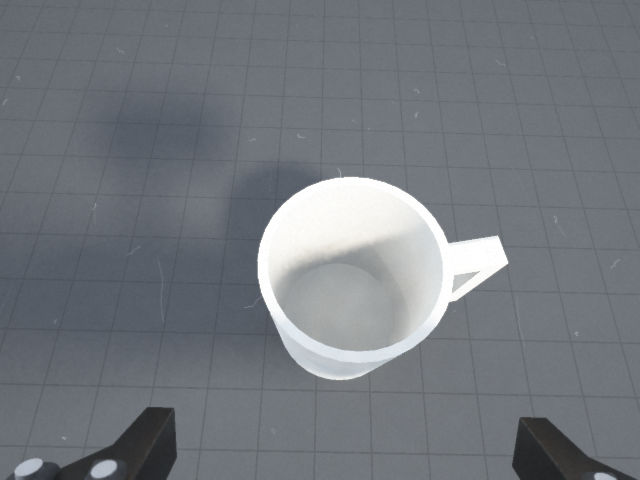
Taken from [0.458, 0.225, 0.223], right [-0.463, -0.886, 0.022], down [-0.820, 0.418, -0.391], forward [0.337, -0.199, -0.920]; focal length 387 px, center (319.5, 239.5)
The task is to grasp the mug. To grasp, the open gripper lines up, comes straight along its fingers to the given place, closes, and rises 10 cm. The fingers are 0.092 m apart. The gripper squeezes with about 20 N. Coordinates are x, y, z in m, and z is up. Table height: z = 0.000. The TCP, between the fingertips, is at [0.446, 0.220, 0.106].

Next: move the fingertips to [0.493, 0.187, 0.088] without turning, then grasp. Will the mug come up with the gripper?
Yes

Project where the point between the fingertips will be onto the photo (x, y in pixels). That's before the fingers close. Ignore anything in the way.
[358, 260]

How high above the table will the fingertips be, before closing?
0.088 m

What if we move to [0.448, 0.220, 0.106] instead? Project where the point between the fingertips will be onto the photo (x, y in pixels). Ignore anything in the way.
[342, 429]

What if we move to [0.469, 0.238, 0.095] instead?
[257, 388]

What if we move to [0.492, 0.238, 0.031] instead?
[253, 350]
